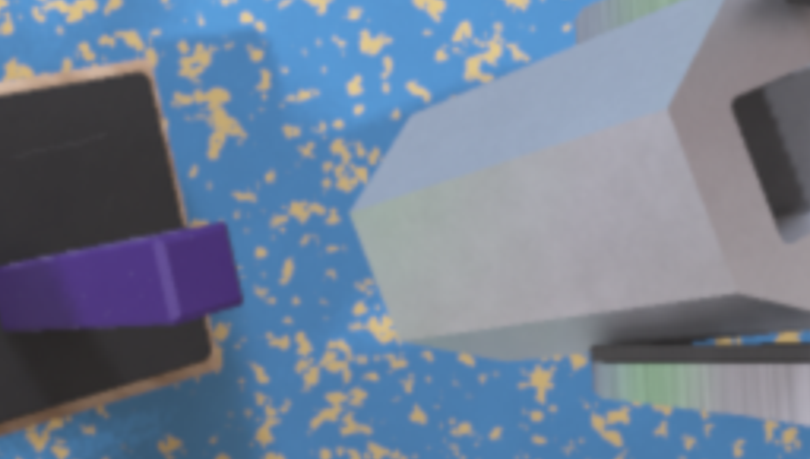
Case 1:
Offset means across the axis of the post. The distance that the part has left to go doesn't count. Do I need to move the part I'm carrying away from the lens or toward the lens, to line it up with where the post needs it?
I need to move it toward the lens.

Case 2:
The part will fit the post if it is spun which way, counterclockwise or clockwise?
clockwise

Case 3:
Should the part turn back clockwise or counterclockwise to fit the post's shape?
clockwise

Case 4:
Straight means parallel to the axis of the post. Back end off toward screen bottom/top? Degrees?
Toward screen top, 5°

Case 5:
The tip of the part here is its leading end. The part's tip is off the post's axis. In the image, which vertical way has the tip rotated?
Down

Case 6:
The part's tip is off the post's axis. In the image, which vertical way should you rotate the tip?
Up
